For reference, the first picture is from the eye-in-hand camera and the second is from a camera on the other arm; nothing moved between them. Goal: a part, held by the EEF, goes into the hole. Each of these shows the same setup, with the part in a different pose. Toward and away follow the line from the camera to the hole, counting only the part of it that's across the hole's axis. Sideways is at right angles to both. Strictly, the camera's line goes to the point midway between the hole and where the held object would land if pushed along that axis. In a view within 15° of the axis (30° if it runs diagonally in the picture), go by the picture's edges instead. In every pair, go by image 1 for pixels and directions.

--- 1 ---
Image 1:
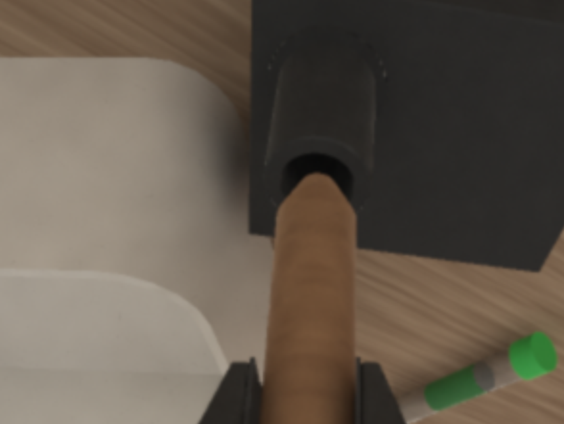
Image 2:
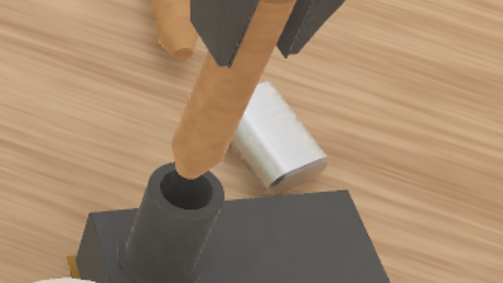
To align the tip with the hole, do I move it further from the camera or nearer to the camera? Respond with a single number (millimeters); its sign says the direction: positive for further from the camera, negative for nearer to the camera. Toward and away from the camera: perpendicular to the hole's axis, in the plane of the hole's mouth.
+2.6
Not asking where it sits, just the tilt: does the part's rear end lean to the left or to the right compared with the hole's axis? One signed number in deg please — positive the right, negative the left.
+2
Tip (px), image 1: (318, 188)
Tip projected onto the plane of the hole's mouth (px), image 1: (319, 172)

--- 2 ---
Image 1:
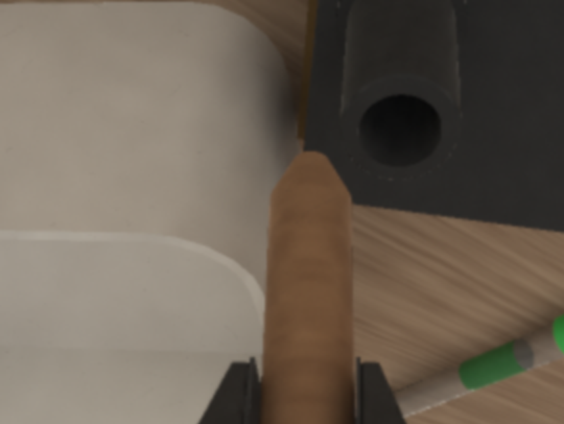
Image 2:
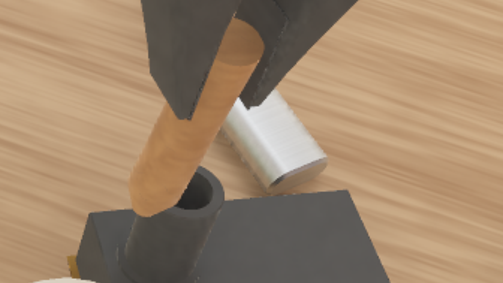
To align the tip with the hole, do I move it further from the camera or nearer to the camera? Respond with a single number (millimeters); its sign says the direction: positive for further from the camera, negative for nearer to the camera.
-4.7
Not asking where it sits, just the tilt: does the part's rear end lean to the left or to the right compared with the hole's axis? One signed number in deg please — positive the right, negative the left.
+3
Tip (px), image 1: (311, 165)
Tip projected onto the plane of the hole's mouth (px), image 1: (312, 154)

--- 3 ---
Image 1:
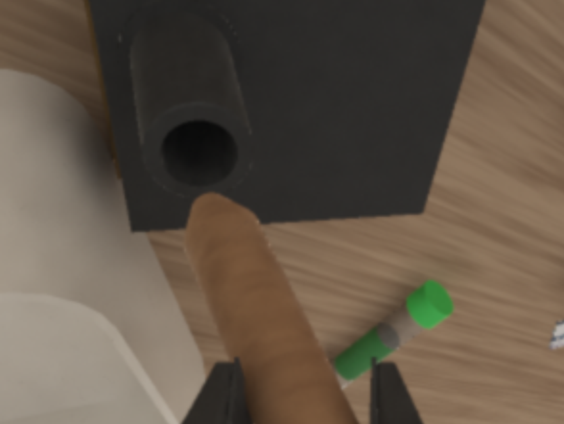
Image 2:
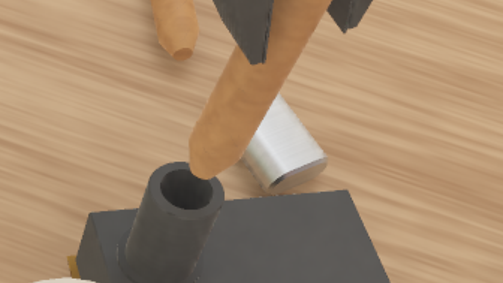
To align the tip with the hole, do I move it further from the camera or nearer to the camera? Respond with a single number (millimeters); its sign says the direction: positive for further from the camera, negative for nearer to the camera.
-2.7
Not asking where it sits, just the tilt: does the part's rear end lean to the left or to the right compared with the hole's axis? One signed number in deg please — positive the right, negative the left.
+9
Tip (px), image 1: (209, 208)
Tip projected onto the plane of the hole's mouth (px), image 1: (201, 168)

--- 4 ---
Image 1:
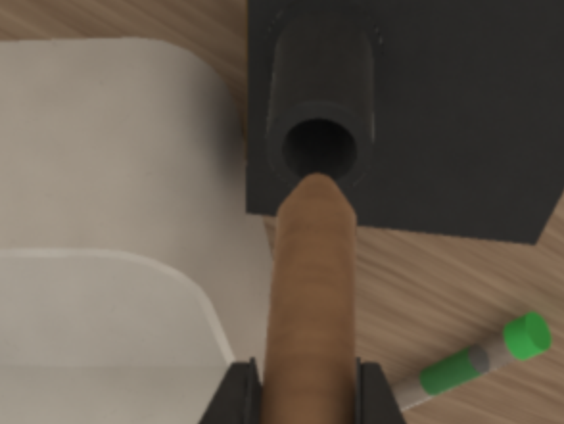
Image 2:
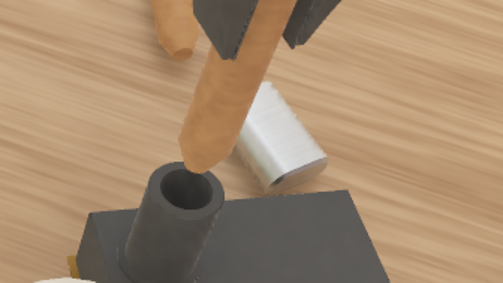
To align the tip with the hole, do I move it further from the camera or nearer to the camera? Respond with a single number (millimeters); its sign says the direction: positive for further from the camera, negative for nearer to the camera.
0.0
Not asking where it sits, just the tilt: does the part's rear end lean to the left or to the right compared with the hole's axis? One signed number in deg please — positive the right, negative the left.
0
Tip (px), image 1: (318, 188)
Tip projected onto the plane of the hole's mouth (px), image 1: (319, 152)

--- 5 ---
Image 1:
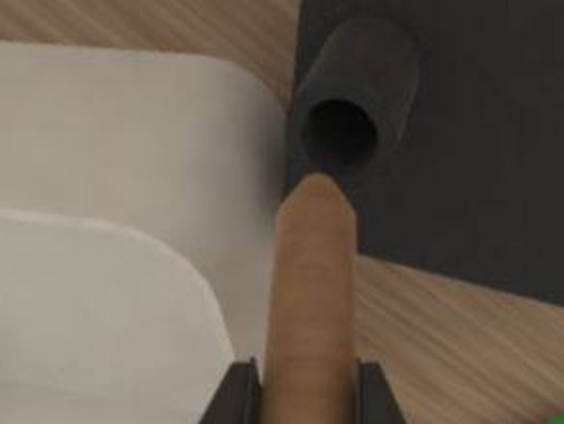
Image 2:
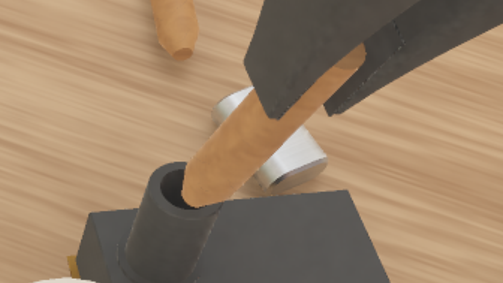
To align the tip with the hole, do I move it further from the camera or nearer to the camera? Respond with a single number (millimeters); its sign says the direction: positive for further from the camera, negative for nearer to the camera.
-6.5
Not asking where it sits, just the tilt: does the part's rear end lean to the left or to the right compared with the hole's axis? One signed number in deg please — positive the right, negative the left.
+14
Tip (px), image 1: (318, 188)
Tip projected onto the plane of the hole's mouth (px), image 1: (325, 173)

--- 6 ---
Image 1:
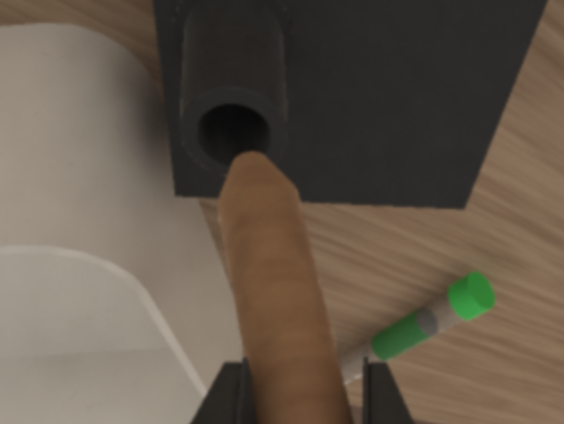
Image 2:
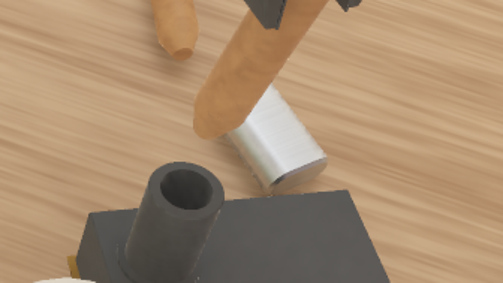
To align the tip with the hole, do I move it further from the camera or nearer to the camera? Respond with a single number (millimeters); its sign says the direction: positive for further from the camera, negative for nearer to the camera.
+5.9
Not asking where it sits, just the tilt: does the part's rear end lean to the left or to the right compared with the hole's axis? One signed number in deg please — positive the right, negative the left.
+9
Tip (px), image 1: (250, 166)
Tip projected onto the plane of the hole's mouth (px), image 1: (249, 107)
